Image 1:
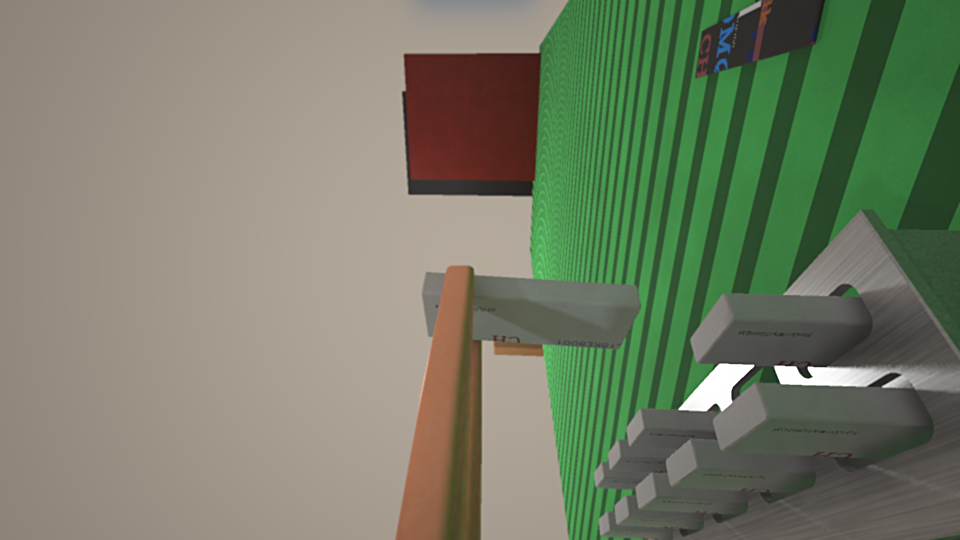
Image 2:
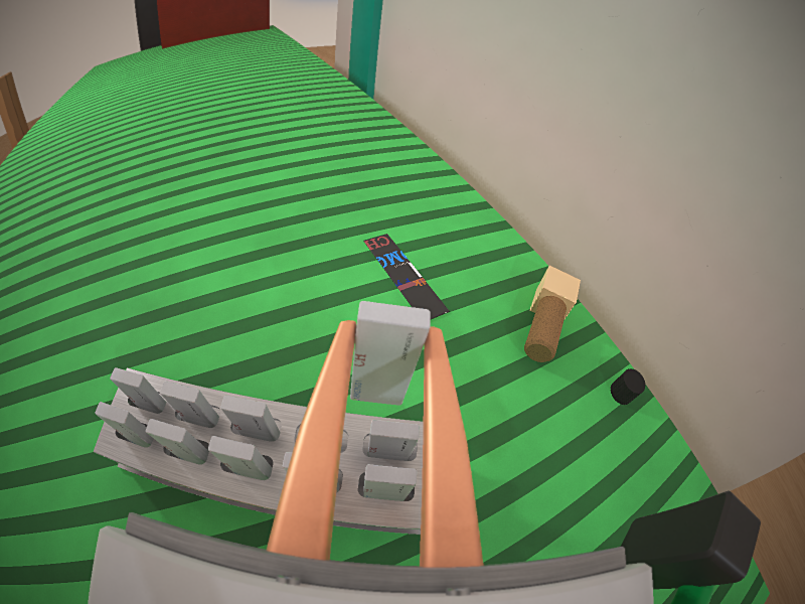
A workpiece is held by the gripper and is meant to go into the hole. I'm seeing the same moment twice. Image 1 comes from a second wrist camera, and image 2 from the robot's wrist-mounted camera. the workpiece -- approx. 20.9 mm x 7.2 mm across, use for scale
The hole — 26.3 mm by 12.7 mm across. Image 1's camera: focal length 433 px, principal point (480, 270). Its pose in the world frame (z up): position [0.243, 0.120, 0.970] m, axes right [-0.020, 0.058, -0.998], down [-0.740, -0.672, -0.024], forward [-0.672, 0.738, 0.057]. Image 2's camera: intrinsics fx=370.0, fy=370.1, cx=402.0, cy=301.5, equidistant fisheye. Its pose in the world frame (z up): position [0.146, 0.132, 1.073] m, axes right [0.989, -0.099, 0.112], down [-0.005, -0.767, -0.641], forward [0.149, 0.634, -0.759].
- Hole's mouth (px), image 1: (753, 393)
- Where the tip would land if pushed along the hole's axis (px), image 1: (787, 323)
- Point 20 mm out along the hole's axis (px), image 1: (682, 390)

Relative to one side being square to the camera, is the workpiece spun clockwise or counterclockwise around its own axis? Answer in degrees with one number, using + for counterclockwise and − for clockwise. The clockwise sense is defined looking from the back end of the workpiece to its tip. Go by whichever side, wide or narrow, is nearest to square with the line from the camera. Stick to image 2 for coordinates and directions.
7

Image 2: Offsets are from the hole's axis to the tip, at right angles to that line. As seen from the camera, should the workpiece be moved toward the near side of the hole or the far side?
near

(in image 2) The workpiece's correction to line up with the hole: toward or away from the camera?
Toward
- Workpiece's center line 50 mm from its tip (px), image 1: (435, 306)
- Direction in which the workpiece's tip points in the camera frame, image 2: [-0.16, 0.65, 0.75]
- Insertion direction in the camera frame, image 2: [-0.11, 0.64, 0.76]
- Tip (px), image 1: (627, 319)

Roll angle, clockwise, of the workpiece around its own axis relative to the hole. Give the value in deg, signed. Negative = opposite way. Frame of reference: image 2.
-2
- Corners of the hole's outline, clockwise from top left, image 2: (297, 422), (349, 430), (346, 454), (292, 445)
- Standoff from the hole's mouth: 4.00 cm
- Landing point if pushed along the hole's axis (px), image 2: (372, 429)
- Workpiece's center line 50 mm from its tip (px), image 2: (393, 319)

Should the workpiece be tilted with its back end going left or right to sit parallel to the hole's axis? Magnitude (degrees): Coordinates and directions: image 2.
Left, 3°
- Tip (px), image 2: (376, 395)
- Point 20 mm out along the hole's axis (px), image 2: (317, 423)
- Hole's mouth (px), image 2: (321, 438)

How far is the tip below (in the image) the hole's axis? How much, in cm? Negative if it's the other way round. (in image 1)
-1.86

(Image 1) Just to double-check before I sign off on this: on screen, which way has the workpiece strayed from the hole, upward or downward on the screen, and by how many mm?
Upward, 18.6 mm
